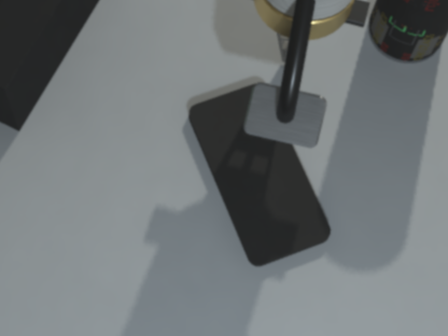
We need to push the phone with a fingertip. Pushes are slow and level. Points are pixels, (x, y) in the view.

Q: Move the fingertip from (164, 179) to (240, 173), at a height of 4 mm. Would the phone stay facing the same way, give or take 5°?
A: Yes.
